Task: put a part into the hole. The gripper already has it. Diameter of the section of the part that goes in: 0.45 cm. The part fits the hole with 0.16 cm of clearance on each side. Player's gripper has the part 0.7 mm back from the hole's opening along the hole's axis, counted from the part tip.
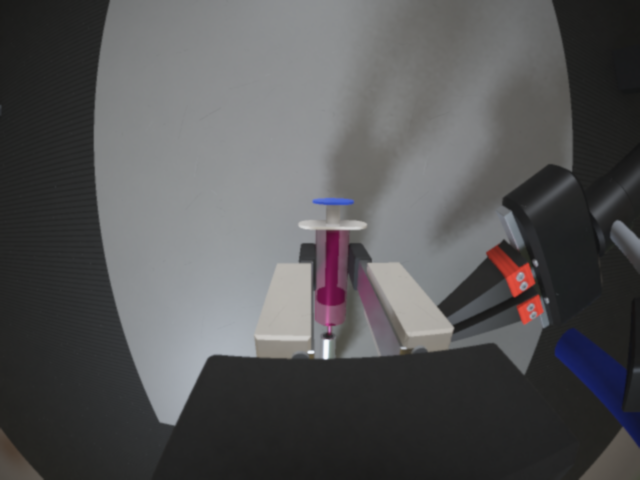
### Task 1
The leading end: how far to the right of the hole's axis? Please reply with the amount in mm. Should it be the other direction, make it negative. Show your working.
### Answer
Leading end at (329, 334), hole at (327, 335)
Gap along the axis ≈ 0.7 mm
Pushed straight in, it lands at (329, 335)
Its miss has a component of 1.5 px to the right
Scale that way ≈ 1.35 px/mm
Offset = 1.5 / 1.35 = 1.1 mm
Answer: 1.1
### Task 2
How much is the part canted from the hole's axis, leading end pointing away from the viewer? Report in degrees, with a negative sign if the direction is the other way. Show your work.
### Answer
If it were straight, the part would be seen about 57° from end-on
It's seen about 57° from end-on
Its rear end leans 57 - 57 = 0°
Answer: 0
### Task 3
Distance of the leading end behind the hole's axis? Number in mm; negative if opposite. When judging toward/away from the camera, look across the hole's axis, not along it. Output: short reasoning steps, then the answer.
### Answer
Leading end at (329, 334), hole at (327, 335)
Gap along the axis ≈ 0.7 mm
Pushed straight in, it lands at (329, 335)
Its miss has a component of 0.8 px away from the viewer
Scale that way ≈ 0.73 px/mm
Offset = 0.8 / 0.73 = 1.1 mm
Answer: 1.1
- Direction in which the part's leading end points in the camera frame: [0.00, 0.97, 0.24]
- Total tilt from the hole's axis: 0°
